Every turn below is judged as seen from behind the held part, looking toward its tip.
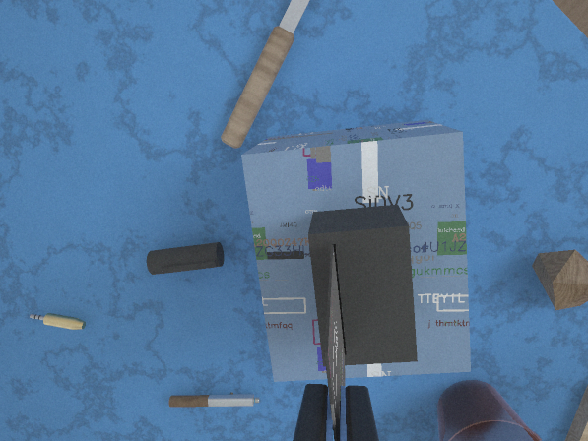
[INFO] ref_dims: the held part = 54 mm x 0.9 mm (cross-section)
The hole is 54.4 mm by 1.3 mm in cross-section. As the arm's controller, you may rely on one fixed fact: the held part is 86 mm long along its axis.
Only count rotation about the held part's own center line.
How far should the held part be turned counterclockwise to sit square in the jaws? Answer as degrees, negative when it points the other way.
-6
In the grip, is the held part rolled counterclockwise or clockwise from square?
Counterclockwise
